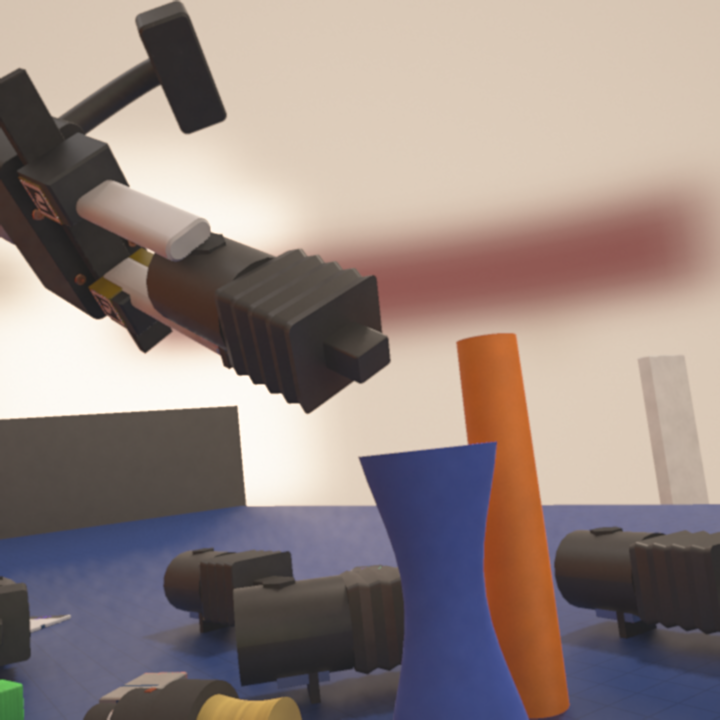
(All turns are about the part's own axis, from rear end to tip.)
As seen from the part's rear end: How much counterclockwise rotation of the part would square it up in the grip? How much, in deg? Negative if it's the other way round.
-12
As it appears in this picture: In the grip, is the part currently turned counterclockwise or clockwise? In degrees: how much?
clockwise, 12°
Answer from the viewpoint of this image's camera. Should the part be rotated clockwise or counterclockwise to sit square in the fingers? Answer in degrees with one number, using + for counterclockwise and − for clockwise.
12
